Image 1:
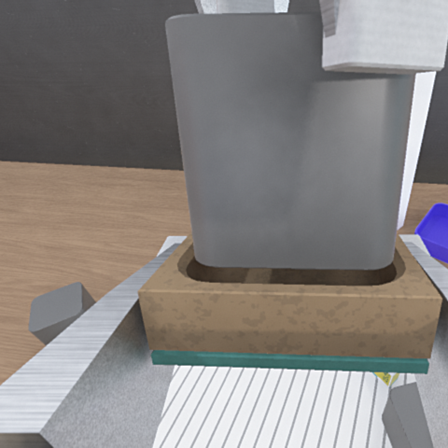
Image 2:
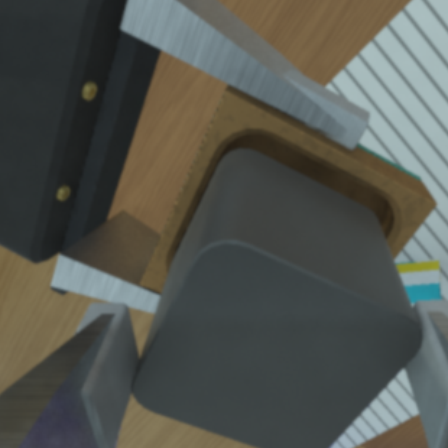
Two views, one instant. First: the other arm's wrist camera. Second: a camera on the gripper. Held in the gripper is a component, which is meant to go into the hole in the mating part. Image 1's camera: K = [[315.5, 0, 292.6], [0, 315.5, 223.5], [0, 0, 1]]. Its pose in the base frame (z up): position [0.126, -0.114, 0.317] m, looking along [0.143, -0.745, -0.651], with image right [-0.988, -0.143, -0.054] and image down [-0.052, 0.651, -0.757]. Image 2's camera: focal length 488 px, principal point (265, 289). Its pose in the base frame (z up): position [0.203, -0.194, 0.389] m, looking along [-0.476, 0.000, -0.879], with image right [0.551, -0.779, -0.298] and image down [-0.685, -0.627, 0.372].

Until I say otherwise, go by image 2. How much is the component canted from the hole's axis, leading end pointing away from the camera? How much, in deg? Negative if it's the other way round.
0.0
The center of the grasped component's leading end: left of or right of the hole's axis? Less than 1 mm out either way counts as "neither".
left
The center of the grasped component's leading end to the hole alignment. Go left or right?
right
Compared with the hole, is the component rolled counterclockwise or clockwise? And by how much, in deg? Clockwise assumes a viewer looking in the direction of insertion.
0.0°
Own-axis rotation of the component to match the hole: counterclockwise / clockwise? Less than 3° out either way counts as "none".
none
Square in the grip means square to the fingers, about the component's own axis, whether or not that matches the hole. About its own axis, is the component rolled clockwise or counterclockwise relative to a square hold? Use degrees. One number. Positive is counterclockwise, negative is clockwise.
-28.4
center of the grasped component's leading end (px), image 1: (295, 229)
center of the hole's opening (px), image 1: (293, 234)
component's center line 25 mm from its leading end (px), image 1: (295, 150)
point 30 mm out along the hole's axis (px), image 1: (293, 140)
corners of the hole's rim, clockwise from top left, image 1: (227, 206), (366, 207), (408, 282), (171, 277)
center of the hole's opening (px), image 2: (280, 247)
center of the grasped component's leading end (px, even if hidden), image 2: (271, 250)
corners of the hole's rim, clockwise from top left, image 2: (236, 121), (410, 212), (312, 342), (161, 279)
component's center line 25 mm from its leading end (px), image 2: (271, 296)
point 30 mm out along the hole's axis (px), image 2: (280, 302)
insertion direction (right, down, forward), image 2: [0.02, -0.56, 0.83]
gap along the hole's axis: 2.6 mm
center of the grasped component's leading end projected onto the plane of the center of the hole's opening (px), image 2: (271, 246)
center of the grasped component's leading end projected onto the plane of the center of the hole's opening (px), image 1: (295, 237)
